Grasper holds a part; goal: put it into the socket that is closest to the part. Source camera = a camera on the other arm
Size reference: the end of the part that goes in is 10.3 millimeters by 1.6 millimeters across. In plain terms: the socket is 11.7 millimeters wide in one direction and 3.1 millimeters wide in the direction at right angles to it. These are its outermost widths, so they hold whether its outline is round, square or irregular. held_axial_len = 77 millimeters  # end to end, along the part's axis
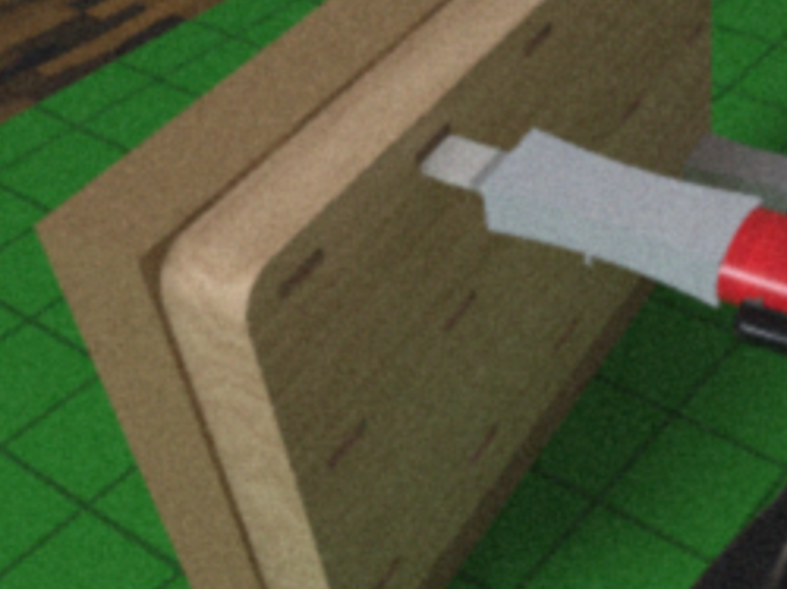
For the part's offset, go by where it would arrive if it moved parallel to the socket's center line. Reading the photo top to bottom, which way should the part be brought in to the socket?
Toward the top
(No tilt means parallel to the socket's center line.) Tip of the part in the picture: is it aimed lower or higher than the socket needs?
higher
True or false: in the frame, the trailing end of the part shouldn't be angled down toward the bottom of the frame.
True
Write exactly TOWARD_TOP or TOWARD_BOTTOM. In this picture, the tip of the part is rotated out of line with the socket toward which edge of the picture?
TOWARD_TOP
